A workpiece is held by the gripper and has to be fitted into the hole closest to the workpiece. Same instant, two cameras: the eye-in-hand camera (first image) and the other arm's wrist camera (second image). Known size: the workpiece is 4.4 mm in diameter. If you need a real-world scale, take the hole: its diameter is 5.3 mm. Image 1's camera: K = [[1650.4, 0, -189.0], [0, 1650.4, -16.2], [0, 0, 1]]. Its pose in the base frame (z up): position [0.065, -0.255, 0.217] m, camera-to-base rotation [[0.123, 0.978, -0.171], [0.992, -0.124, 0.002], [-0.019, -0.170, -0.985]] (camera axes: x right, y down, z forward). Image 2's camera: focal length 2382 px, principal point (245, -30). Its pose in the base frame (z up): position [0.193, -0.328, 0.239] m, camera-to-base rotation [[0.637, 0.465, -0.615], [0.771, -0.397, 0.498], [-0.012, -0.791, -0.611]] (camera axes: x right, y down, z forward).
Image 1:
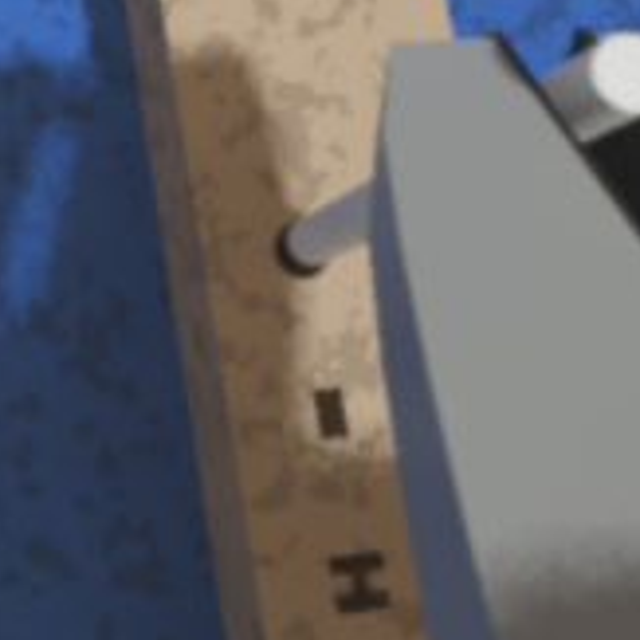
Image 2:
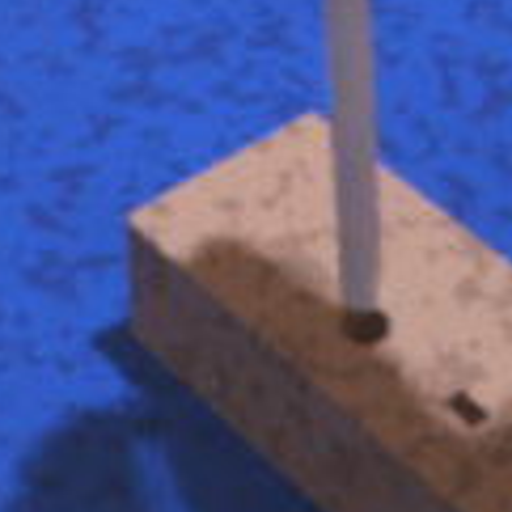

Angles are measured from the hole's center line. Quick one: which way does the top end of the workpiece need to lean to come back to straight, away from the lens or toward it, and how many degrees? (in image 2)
Toward the lens, 7°
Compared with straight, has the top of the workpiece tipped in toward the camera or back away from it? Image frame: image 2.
It has tipped 7 degrees back away from the camera.
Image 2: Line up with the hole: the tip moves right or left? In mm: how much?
0 mm
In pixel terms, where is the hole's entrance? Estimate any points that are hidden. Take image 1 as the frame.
(302, 249)
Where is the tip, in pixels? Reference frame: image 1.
(312, 241)
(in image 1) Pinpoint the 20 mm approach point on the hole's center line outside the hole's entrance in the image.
(370, 246)
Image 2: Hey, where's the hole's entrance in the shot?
(365, 325)
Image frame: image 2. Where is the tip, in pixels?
(362, 298)
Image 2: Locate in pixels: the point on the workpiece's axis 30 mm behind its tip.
(347, 49)
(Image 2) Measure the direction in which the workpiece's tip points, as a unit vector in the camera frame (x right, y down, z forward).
[0.07, 0.86, 0.51]
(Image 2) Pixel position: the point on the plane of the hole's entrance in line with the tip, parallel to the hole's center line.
(362, 320)
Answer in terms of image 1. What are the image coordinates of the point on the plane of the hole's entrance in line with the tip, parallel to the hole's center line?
(302, 242)
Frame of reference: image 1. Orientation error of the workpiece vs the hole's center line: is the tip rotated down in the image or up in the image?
Down
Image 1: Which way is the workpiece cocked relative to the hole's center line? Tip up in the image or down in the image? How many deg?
Down, 8 degrees
